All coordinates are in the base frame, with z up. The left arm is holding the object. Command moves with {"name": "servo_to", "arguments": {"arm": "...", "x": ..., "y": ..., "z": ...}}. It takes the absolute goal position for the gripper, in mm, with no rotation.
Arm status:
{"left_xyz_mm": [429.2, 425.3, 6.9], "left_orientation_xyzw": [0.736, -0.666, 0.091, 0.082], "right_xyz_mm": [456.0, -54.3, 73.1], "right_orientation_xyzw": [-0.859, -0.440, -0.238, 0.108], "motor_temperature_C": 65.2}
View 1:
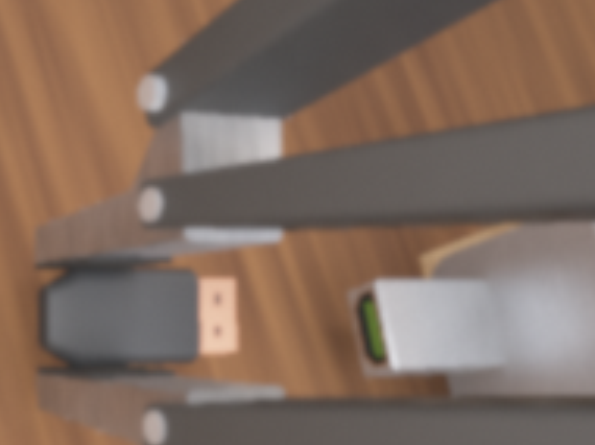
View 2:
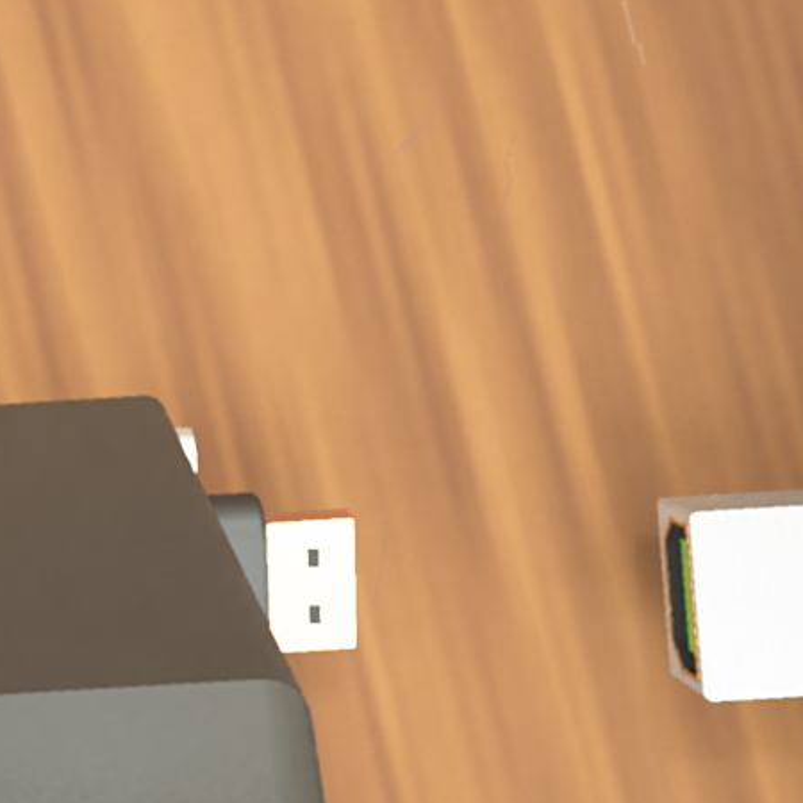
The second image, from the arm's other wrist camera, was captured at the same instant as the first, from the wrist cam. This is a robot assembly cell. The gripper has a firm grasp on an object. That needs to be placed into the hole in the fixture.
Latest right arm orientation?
[-0.859, -0.440, -0.238, 0.108]
